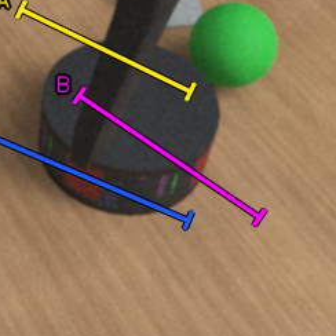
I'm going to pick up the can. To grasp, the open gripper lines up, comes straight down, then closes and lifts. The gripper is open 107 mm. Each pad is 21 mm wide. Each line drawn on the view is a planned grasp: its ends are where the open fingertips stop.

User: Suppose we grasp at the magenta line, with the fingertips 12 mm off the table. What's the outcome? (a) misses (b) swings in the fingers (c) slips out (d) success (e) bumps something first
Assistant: e
